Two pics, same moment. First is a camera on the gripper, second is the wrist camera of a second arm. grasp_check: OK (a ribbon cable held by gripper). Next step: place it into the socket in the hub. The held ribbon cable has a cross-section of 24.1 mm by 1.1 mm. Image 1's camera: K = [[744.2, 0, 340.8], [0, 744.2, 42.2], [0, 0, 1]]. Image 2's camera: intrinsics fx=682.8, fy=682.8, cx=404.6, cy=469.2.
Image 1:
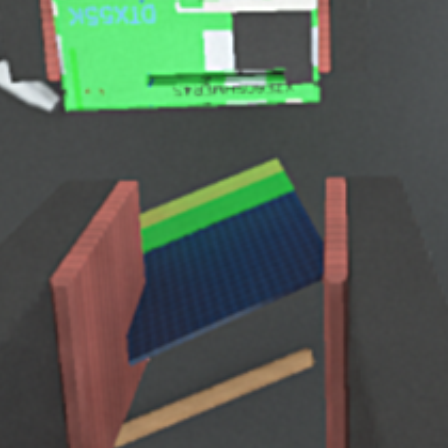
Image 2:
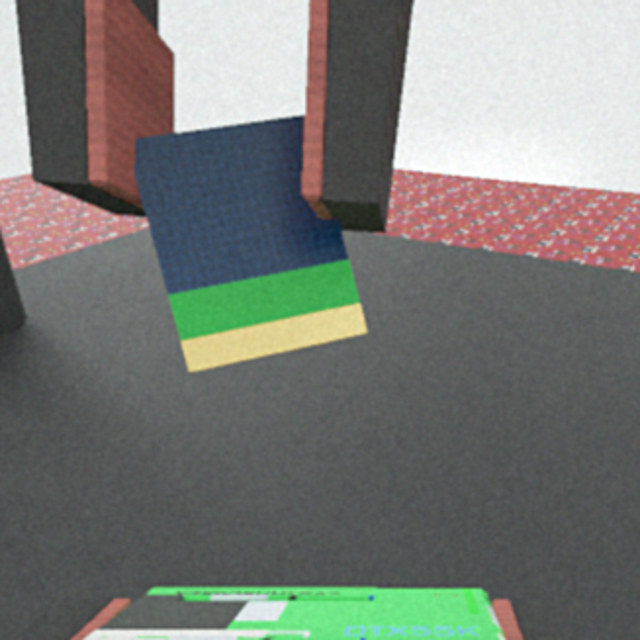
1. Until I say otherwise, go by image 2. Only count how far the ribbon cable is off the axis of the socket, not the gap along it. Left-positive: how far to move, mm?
0.9 mm
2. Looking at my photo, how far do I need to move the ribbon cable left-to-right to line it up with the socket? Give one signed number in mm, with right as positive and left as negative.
-0.9 mm
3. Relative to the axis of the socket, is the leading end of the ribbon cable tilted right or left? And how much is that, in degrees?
right, 14°
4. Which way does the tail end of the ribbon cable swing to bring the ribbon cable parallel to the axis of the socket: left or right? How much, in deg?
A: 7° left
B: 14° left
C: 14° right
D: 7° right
C
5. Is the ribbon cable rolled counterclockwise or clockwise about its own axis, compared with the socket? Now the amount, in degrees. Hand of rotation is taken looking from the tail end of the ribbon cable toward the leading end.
counterclockwise, 15°
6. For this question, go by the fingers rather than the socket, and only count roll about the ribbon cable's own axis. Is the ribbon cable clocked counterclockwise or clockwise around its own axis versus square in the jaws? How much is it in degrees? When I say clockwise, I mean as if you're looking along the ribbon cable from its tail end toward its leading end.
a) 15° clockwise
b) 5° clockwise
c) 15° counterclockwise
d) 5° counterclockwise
c
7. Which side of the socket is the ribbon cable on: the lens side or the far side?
the far side
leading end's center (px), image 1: (200, 193)
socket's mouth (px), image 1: (215, 78)
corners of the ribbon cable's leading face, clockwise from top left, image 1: (117, 223), (276, 158), (279, 164), (120, 229)
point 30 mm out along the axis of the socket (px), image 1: (197, 151)
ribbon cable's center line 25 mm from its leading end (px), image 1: (230, 292)
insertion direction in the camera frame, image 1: [-0.07, -0.31, 0.95]
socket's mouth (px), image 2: (278, 598)
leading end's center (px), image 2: (280, 352)
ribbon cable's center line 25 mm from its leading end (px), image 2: (230, 162)
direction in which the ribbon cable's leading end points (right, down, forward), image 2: [0.24, 0.96, 0.12]
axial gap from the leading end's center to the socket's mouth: 32.0 mm
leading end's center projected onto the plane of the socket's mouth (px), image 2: (284, 586)
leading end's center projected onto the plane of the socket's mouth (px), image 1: (218, 107)
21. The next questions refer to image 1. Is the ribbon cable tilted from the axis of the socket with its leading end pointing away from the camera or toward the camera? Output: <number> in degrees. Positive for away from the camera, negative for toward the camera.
+5
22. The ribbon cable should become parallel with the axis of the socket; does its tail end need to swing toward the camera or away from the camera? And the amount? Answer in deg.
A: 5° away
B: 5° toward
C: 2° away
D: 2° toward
A
